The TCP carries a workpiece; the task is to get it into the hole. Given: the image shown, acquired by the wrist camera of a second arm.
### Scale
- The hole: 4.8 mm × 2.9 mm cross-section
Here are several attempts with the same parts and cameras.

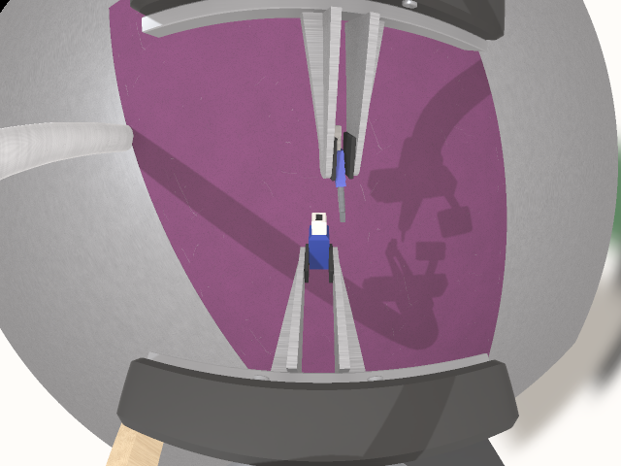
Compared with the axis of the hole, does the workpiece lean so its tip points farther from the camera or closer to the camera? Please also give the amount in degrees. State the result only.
closer, 9°
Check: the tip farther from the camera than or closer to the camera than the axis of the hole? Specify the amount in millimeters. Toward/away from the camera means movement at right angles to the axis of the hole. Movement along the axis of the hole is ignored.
closer, 3 mm
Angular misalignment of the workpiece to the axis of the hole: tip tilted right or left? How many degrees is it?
right, 6°
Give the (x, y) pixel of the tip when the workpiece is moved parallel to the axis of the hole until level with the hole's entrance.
x=342, y=221
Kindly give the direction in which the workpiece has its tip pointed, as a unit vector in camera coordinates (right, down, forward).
[0.10, 0.87, 0.48]

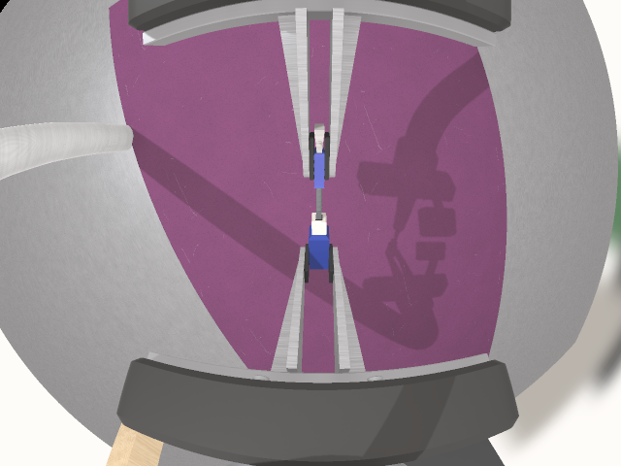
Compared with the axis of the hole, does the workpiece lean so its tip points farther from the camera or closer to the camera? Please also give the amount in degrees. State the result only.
0°
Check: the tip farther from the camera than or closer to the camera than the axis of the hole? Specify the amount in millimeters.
0 mm
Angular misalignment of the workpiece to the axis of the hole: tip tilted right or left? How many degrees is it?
0°
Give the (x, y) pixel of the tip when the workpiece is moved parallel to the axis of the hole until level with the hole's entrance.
x=319, y=217
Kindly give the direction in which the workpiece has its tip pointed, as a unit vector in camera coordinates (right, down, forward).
[0.00, 0.78, 0.63]

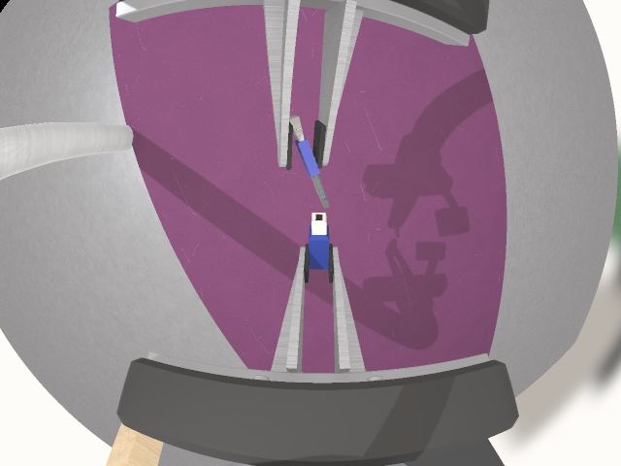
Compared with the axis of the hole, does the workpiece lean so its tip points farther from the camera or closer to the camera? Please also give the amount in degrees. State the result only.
closer, 2°
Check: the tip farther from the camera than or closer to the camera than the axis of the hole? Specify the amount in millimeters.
0 mm
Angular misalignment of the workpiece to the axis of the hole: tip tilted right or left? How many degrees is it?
right, 19°
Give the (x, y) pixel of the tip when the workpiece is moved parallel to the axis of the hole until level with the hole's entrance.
x=325, y=217
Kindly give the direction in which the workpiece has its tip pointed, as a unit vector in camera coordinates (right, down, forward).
[0.33, 0.76, 0.55]

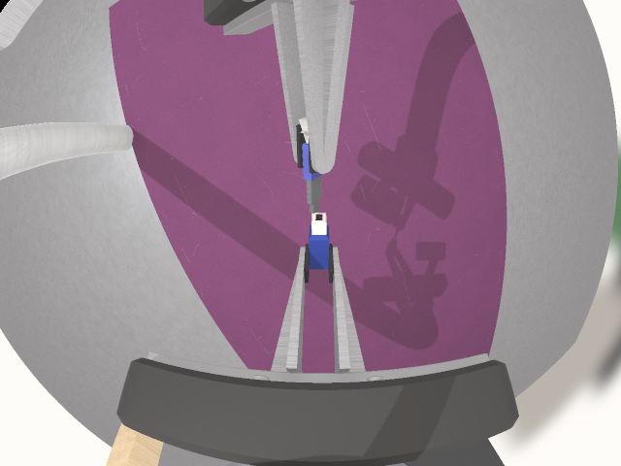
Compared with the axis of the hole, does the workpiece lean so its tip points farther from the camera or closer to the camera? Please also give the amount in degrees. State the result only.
farther, 2°
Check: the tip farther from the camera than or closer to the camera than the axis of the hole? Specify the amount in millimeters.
closer, 2 mm
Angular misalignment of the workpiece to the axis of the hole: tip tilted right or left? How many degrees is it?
0°
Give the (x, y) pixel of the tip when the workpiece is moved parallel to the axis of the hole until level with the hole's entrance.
x=314, y=219
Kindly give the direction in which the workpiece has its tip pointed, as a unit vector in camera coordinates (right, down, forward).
[0.01, 0.76, 0.65]

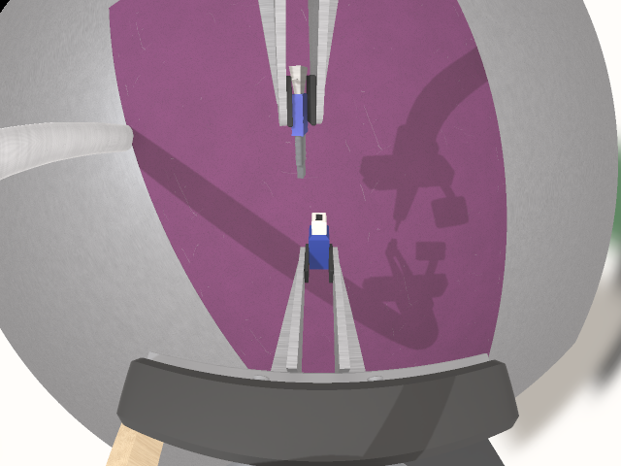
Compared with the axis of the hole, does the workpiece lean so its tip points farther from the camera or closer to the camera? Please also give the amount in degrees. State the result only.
closer, 2°
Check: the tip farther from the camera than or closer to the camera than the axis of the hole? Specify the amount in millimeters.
closer, 6 mm
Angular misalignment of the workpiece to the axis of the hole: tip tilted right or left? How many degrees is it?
0°
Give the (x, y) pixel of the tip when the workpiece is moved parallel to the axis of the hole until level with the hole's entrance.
x=303, y=225
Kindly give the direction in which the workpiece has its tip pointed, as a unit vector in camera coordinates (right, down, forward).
[0.00, 0.80, 0.60]

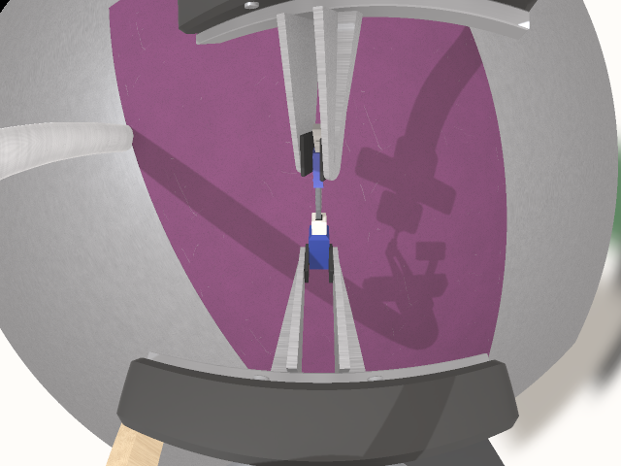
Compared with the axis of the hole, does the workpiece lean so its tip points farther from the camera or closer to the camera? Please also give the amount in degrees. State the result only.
0°
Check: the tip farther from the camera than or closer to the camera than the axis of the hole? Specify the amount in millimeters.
0 mm
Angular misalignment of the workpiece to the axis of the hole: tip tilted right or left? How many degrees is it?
right, 1°
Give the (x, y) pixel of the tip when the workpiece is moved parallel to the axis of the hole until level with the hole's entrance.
x=318, y=217
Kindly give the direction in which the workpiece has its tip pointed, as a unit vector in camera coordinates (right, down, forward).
[0.01, 0.78, 0.62]

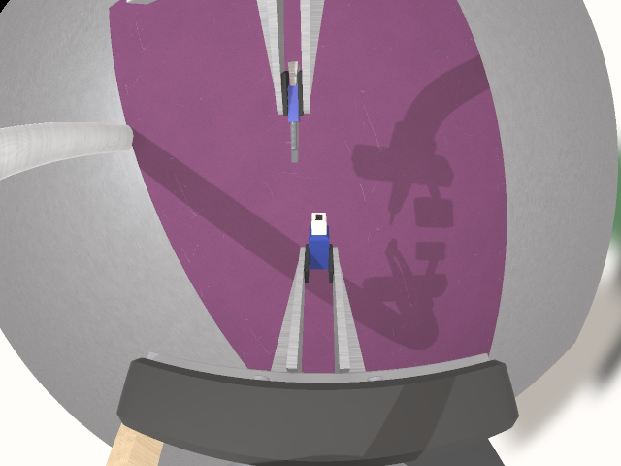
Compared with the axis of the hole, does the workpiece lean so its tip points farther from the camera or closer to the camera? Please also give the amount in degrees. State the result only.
closer, 11°
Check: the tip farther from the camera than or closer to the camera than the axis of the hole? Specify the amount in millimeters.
farther, 5 mm
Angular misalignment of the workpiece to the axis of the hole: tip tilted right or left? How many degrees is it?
left, 1°
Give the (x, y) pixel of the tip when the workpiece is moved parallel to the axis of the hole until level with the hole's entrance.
x=297, y=212
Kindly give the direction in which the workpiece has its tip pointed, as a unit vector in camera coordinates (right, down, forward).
[0.00, 0.89, 0.46]

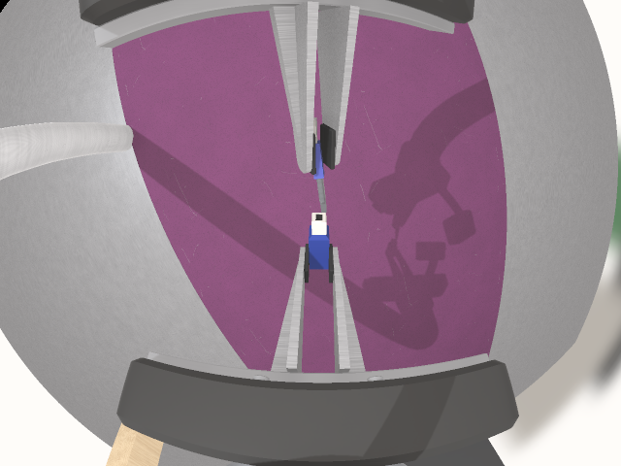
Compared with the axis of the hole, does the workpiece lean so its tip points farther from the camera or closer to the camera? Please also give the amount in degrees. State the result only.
closer, 6°
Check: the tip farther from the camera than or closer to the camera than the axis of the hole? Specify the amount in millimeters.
farther, 1 mm
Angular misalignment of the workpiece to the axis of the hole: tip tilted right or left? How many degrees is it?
right, 8°
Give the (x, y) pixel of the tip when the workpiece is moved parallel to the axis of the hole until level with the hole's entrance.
x=324, y=215
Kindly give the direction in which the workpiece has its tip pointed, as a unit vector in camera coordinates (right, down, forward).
[0.13, 0.83, 0.54]
